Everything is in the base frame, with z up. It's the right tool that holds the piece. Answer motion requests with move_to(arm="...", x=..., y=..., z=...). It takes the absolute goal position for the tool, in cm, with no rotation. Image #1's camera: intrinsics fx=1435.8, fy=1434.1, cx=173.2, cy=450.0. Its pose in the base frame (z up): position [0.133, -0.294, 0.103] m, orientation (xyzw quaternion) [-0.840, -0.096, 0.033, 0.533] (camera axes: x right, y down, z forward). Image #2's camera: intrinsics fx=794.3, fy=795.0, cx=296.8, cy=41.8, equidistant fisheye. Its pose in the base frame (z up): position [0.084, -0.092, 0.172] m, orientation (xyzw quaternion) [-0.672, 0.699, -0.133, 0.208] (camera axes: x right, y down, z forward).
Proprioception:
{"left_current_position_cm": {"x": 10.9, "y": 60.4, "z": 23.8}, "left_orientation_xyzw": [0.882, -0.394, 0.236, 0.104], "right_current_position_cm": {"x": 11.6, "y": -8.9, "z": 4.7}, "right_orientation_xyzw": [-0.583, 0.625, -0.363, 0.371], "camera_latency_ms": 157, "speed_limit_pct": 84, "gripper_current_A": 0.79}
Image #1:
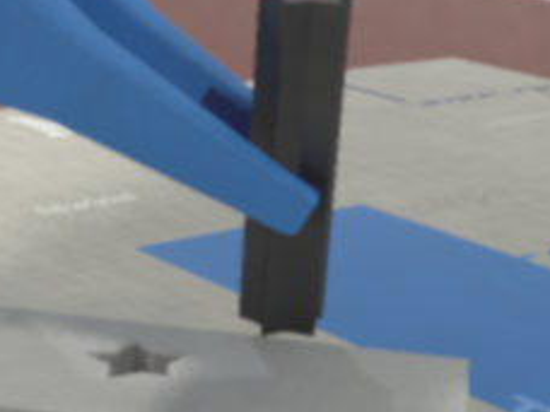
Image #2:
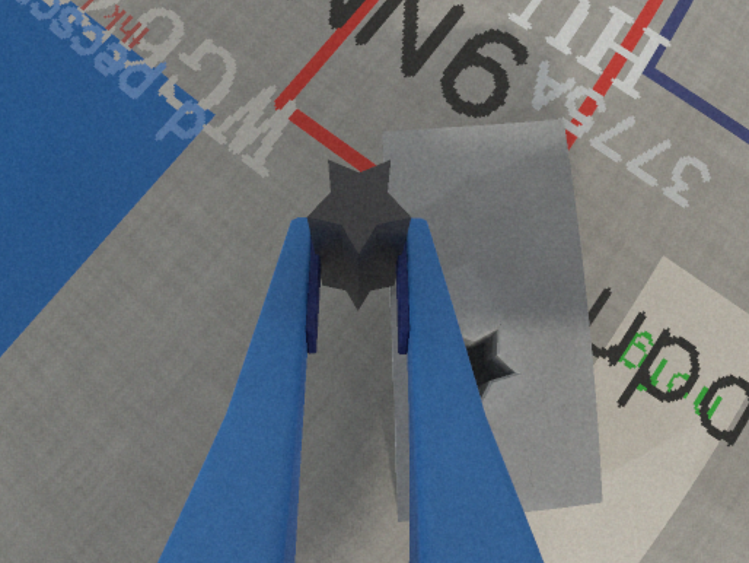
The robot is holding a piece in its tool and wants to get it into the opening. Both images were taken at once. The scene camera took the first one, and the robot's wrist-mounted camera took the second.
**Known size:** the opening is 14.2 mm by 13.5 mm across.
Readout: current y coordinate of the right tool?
-8.9
